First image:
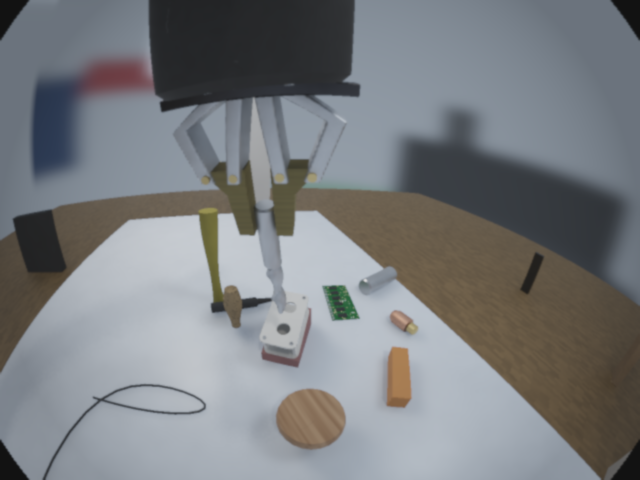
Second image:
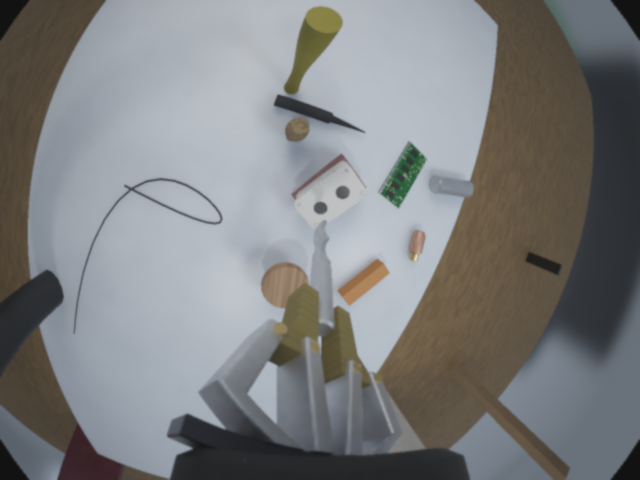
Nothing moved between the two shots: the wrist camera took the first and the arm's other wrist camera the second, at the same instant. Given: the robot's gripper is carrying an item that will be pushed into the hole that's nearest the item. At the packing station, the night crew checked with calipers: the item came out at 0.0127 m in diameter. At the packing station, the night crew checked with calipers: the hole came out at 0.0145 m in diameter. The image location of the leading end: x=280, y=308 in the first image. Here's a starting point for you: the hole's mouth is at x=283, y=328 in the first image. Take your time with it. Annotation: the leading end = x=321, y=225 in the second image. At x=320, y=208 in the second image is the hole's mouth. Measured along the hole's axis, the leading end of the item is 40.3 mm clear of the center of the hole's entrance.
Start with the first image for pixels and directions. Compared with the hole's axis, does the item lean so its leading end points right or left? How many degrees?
0°
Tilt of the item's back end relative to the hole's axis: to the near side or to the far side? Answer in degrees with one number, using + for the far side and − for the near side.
-2
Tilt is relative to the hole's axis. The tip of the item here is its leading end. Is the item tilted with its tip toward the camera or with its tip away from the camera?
It's tilted 2° with its tip away from the camera.
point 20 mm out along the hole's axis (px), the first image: x=281, y=319
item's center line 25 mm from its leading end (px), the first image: x=277, y=292
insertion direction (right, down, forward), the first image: [-0.02, 0.76, 0.65]
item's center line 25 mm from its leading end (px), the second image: x=321, y=240
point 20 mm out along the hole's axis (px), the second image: x=320, y=215
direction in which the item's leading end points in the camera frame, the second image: [0.01, -0.49, 0.87]
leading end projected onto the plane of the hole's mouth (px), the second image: x=321, y=209
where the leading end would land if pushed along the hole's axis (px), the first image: x=284, y=328
